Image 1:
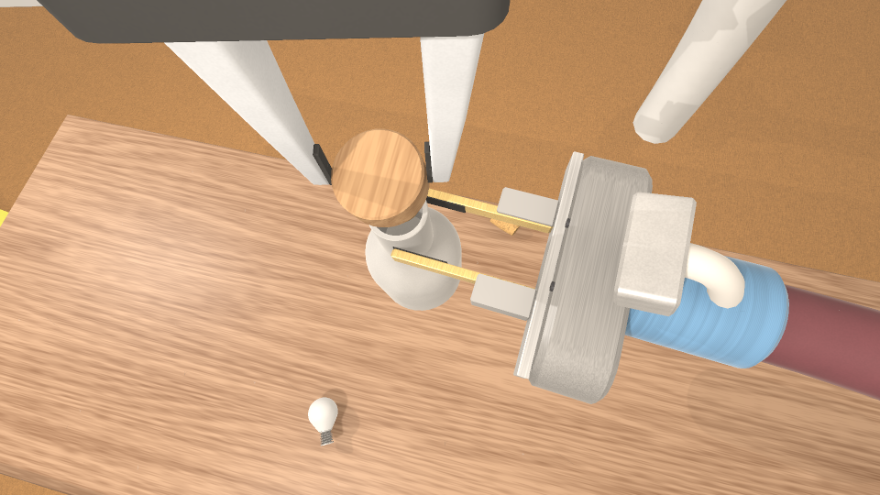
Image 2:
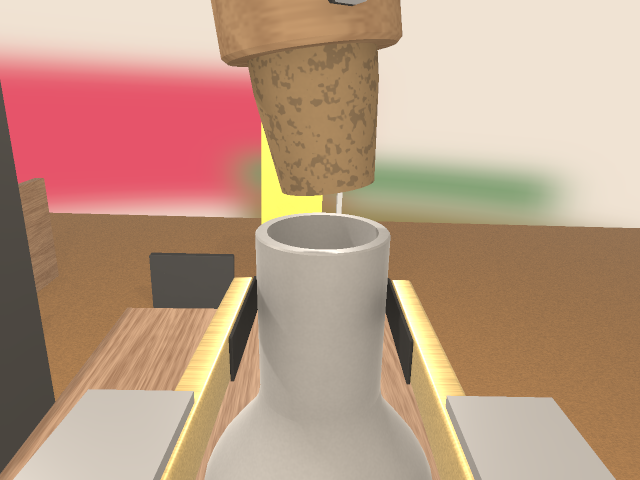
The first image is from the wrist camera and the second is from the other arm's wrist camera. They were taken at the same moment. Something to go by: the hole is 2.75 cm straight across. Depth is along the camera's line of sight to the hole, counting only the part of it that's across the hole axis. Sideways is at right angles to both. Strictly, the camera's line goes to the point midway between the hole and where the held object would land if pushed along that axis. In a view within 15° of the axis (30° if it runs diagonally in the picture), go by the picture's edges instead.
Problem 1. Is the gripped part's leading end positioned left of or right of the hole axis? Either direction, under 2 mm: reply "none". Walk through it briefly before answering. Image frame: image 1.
Tip at x=399, y=202, hole at x=396, y=210
Gap along the axis ≈ 12.0 mm
Pushed straight in, it lands at x=403, y=210
Its miss has a component of 5.7 px right
Scale that way ≈ 1.89 px/mm
Offset = 5.7 / 1.89 = 3.0 mm
Answer: Right

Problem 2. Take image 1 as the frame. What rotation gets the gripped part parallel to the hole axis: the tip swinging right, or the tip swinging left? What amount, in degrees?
6 degrees left

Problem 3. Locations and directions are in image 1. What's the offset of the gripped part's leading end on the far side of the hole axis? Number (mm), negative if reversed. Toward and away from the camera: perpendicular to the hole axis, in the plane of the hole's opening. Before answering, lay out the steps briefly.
Image 1: tip at x=399, y=202, hole at x=396, y=210
Image 2: tip at x=327, y=184, hole at x=322, y=230
Let g be the gap along the axis, d the offset away from image 1's camera, and s the offset to the right in image 1
s ≈ 3.0 mm
In image 1 it looks 3.5 mm out along the axis: 0.39 g + 0.92 d - 0.02 s = 3.5
In image 2 it looks 10.5 mm out along the axis: 0.95 g + 0.19 d - 0.24 s = 10.5
Solving: g = 12.1 mm, d = -1.2 mm
Answer: -1.2

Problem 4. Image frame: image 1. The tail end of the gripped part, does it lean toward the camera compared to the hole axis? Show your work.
Tip at x=399, y=202
30 mm back along its center line: x=385, y=184
If it were straight, that would be at x=390, y=175
The difference has a component of 5.8 px toward the camera
At about 2.1 px/mm, that's 5.8 / 2.1 = 2.8 mm
Its tail end leans asin(2.8 / 30) = 5° that way, so its tip points away from the camera
Answer: Yes
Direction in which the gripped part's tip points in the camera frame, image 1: [0.10, 0.16, 0.98]
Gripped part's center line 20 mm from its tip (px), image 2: x=317, y=95
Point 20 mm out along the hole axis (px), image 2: x=324, y=148
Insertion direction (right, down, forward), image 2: [-0.02, 0.95, 0.32]
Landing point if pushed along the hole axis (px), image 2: x=326, y=234
